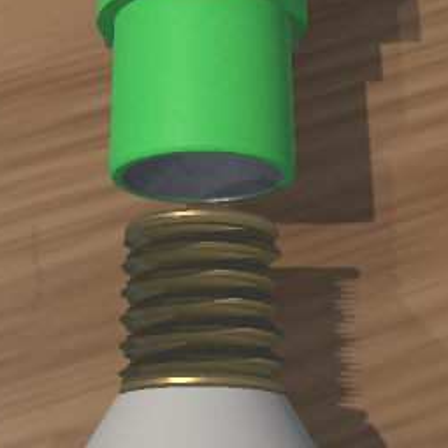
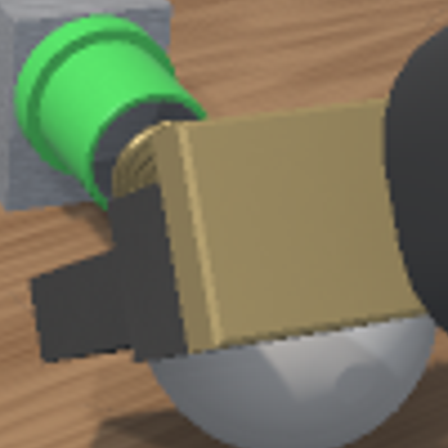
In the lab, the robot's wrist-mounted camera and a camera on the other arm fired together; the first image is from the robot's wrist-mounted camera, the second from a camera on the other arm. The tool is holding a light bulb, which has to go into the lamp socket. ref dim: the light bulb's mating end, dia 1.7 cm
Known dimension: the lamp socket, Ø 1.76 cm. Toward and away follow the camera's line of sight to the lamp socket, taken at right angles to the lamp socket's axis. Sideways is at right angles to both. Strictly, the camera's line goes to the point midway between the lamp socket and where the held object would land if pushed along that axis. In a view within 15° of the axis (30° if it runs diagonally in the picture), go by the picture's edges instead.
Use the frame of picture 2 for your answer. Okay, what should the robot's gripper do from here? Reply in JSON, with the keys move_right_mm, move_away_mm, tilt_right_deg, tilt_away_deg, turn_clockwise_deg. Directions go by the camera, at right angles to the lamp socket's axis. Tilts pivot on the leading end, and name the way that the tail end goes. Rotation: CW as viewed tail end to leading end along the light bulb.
{"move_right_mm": 0.0, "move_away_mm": 0.1, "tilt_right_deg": 0, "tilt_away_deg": 0, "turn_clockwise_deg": 0}
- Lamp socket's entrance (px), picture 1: (202, 179)
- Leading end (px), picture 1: (202, 227)
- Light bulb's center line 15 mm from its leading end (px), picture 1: (201, 377)
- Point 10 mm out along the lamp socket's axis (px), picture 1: (202, 273)
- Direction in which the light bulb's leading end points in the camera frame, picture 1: [0.01, -0.88, 0.48]
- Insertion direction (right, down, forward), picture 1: [0.00, -0.88, 0.48]
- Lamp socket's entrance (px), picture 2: (150, 156)
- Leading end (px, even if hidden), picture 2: (164, 171)
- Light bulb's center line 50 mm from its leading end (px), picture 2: (327, 352)
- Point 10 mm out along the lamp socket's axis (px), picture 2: (178, 187)
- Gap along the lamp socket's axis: 5 mm
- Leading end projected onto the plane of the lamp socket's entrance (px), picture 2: (149, 155)
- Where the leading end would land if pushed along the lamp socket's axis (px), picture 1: (202, 178)
